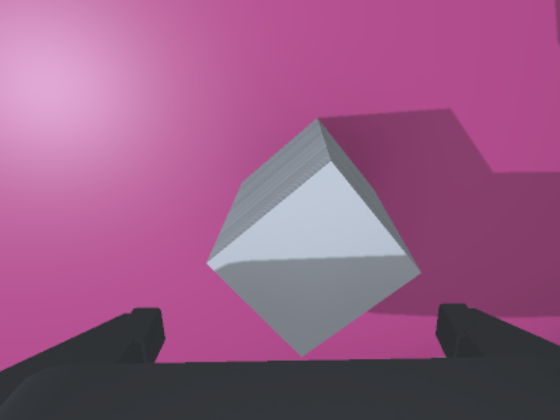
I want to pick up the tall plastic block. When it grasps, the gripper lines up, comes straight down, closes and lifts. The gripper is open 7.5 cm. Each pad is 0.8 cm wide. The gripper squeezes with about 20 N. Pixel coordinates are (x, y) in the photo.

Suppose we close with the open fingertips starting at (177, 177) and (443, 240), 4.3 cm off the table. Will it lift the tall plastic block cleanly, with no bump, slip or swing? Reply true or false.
true
